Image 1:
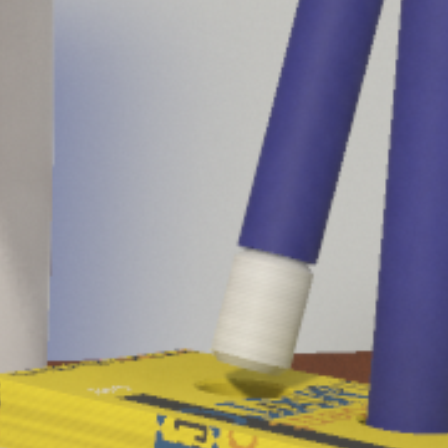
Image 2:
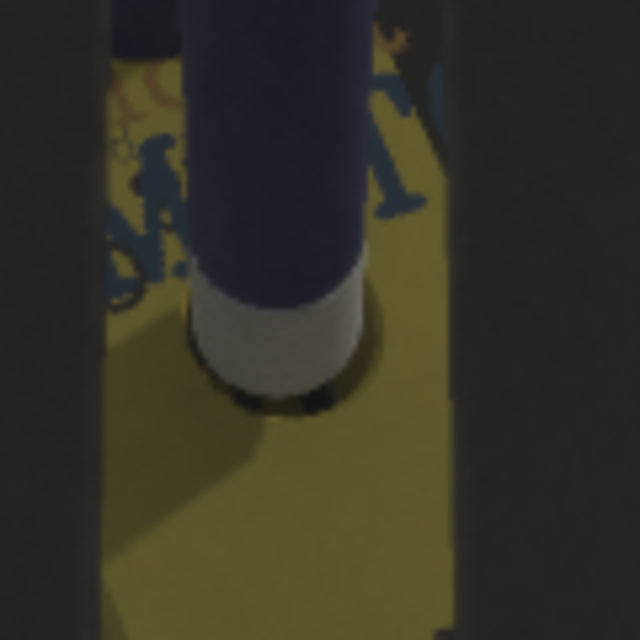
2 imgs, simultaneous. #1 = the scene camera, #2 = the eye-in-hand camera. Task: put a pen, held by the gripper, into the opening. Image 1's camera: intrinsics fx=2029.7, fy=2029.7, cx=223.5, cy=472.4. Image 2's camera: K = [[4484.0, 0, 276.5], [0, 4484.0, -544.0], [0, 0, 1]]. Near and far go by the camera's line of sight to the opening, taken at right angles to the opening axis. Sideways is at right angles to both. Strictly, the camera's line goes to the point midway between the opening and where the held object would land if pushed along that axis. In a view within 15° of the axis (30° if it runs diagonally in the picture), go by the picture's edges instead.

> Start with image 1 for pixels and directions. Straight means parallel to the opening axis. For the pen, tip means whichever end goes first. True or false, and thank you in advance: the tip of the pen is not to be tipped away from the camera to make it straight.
False

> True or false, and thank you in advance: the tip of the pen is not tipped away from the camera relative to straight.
True

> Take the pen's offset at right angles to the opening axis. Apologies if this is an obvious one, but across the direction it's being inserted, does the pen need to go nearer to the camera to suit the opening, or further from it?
nearer

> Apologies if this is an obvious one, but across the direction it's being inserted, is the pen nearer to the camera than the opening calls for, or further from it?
further

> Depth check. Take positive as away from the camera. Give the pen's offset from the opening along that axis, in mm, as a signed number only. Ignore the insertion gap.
+1

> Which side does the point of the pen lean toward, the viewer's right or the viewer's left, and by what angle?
The viewer's left, 10°
